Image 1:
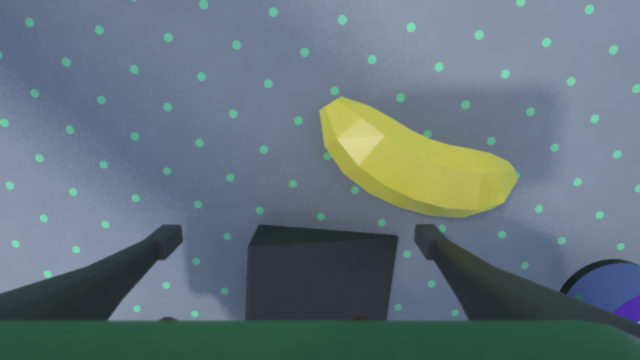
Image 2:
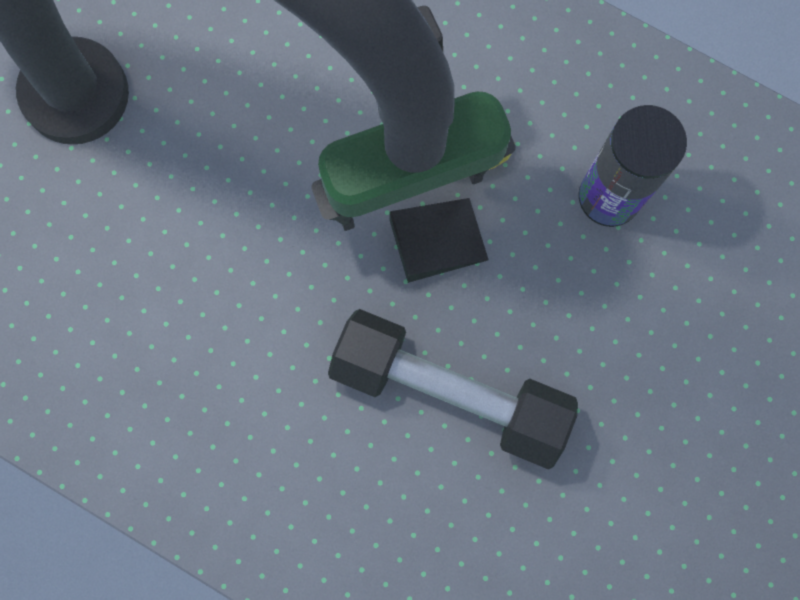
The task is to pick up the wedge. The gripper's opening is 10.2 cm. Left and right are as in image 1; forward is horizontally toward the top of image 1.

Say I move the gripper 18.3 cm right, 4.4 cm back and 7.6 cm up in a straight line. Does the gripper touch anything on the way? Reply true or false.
true
